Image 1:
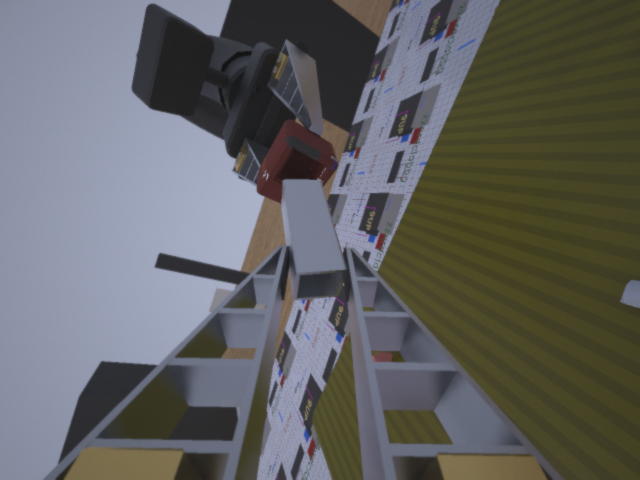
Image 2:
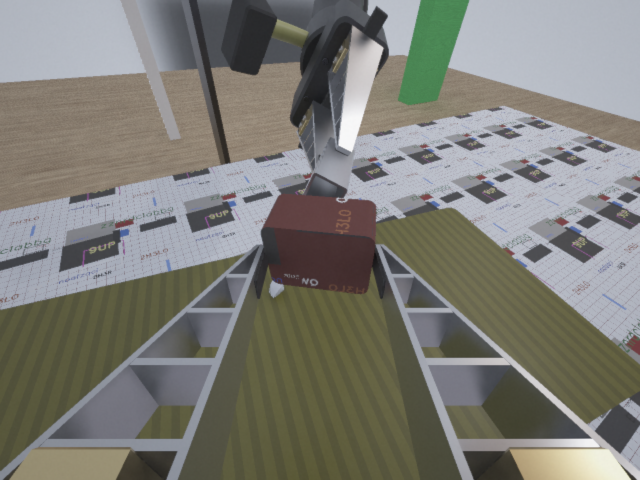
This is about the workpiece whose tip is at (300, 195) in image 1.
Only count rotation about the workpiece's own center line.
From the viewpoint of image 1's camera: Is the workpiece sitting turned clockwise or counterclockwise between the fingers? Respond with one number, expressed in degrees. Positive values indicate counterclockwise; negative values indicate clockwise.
-7

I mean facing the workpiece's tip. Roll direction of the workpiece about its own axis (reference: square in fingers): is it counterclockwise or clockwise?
Counterclockwise

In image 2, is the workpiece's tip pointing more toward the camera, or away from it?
Toward

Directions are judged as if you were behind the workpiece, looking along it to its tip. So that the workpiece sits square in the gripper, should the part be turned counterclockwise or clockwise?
Counterclockwise

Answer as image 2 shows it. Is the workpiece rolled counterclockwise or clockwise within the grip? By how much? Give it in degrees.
Counterclockwise, 7 degrees
